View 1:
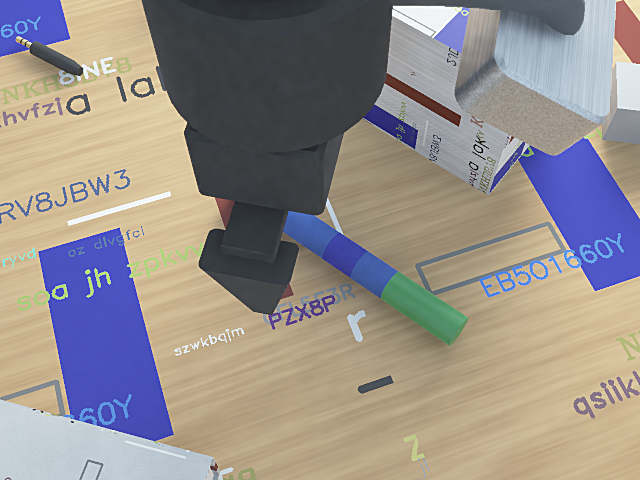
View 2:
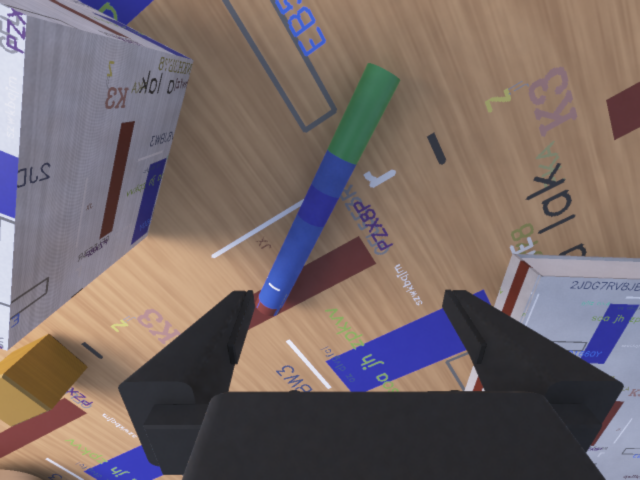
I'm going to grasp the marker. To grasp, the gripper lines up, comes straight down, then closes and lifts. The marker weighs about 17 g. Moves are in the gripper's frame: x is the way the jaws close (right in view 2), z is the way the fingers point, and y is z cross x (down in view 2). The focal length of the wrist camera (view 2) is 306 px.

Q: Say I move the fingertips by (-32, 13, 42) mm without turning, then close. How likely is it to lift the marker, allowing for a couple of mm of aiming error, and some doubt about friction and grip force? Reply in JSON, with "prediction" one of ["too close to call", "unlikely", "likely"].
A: {"prediction": "unlikely"}

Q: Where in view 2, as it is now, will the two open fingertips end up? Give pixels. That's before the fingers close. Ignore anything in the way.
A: (213, 272) and (353, 271)

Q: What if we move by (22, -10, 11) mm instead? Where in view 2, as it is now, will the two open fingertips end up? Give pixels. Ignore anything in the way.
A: (307, 264) and (488, 264)

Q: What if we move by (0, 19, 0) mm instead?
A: (258, 333) and (435, 333)
